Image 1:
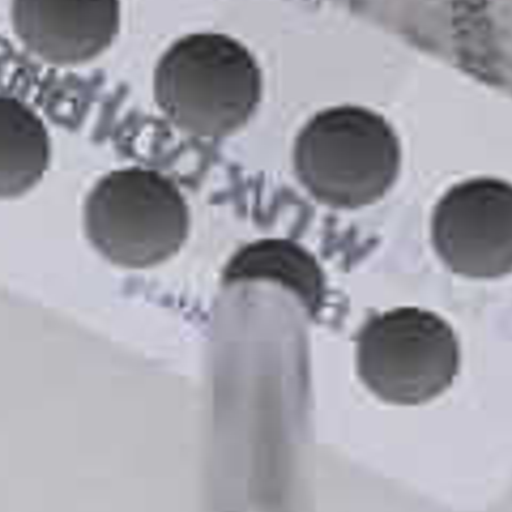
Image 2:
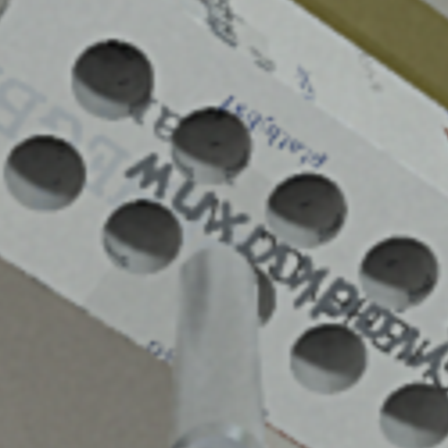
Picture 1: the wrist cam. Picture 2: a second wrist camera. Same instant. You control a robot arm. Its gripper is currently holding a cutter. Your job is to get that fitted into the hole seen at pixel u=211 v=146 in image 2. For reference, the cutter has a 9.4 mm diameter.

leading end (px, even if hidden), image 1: x=256, y=324
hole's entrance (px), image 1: x=273, y=288
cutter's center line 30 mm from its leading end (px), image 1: x=256, y=462
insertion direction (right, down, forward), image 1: [0.05, -0.39, 0.92]
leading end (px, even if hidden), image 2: x=216, y=281
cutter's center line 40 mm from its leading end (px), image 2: x=217, y=428
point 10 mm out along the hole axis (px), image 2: x=213, y=171
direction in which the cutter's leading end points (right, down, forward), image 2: [0.01, -0.40, 0.92]
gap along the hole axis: 29.2 mm
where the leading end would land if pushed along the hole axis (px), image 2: x=208, y=197
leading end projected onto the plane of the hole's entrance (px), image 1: x=266, y=221
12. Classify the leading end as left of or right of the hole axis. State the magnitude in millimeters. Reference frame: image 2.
left, 1.0 mm
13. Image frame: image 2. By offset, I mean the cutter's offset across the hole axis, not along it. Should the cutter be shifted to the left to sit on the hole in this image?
No
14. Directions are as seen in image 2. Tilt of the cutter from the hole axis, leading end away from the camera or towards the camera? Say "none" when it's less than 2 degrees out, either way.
none
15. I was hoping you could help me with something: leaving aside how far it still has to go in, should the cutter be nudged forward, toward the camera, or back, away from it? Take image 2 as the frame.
forward
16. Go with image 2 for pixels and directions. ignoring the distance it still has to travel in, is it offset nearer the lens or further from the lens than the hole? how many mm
further from the lens, 7.0 mm
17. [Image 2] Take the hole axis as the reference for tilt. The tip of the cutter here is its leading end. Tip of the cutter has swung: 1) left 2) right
2
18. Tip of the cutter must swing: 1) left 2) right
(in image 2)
1
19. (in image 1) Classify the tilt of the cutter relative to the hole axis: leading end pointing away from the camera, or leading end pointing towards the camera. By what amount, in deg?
0 degrees
